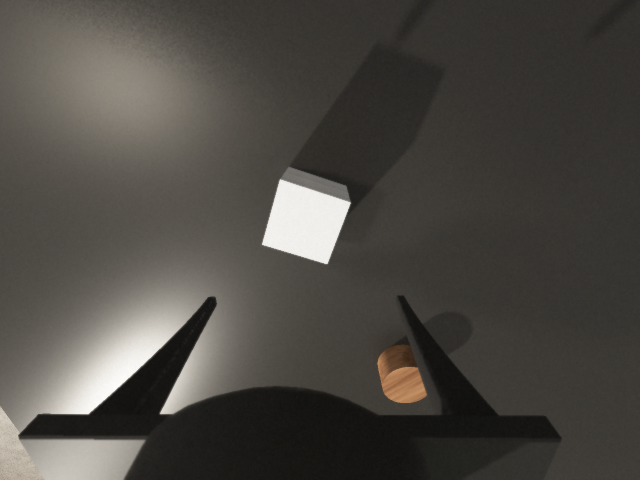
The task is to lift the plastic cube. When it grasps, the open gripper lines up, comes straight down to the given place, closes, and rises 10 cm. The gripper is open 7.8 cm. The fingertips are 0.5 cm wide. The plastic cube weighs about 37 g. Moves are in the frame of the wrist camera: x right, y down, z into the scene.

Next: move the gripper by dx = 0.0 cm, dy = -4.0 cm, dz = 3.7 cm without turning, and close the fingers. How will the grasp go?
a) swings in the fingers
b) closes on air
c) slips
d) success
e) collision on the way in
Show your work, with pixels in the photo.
Open fingertips: (239, 216) and (379, 214)
Their height above the table: 1.3 cm
Way in: clear.
The fingers overlap it by 2.2 cm from their tips.
Width at the pads: 3.7 cm
Once gripped, the pads press on it about 20° from head-on.
Weight: about 37 g
Center of mass: (307, 213), 0.3 cm horizontally from the middle of where it's gripped
The pads can hold that.
Answer: d

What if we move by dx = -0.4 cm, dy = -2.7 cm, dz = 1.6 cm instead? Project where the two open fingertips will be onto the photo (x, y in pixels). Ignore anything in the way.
(219, 237) and (379, 235)

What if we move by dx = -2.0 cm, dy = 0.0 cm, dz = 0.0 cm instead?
(169, 300) and (348, 299)
